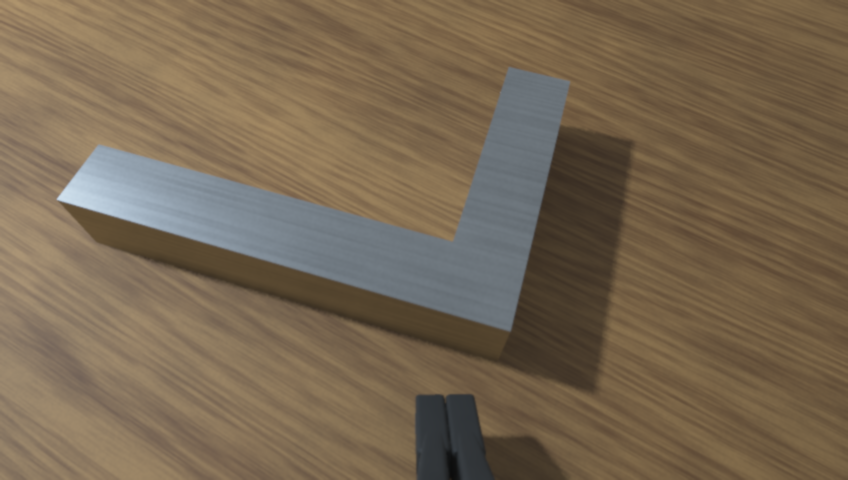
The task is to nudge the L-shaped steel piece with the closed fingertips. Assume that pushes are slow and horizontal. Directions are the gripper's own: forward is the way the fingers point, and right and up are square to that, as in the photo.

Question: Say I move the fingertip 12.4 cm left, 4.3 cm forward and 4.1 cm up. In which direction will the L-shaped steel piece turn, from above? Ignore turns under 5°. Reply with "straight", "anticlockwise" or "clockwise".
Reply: straight

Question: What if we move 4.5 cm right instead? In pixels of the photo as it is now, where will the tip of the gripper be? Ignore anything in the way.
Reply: [621, 410]
